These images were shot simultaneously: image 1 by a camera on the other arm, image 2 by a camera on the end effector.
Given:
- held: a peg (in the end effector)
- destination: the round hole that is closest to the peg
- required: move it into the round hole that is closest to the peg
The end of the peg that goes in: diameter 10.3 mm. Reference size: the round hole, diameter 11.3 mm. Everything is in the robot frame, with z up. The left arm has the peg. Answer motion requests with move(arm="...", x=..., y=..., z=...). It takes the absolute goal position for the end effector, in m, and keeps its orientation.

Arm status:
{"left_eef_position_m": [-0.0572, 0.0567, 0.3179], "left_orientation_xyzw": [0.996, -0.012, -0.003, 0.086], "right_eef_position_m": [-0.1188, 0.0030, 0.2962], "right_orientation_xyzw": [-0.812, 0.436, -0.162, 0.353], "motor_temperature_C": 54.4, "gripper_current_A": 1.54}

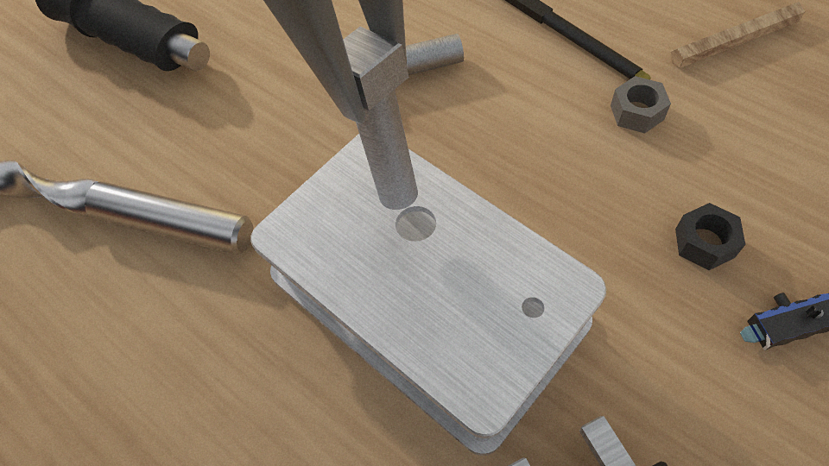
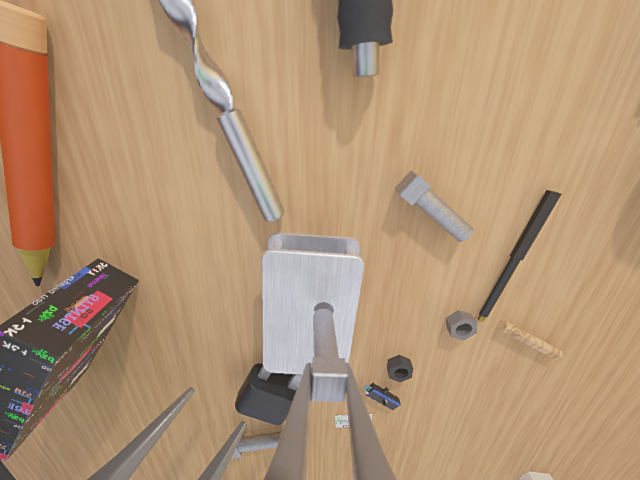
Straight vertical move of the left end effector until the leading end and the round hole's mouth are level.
move(arm="left", x=-0.0572, y=0.0567, z=0.3068)
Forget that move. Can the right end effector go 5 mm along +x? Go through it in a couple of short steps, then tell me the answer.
Now at [-0.1188, 0.0030, 0.2962]
Move by [0.0050, 0.0000, 0.0000]
x: -0.1188 + 0.0050 = -0.1138
y: 0.0030 + 0.0000 = 0.0030
z: 0.2962 + 0.0000 = 0.2962
Final answer: move(arm="right", x=-0.1138, y=0.0030, z=0.2962)
